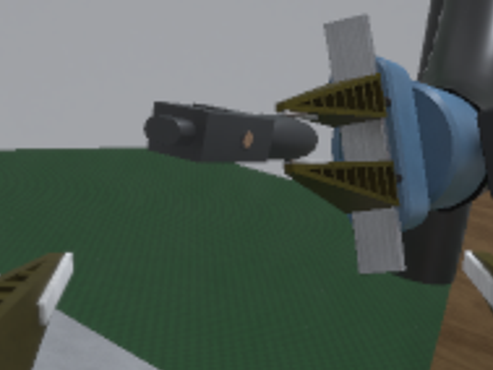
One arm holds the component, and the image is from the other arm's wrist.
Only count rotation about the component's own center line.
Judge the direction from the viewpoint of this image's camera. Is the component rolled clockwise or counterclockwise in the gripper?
Clockwise
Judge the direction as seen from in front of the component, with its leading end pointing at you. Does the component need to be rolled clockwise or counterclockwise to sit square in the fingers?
Counterclockwise
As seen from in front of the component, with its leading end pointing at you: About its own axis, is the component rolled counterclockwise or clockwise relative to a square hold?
Clockwise
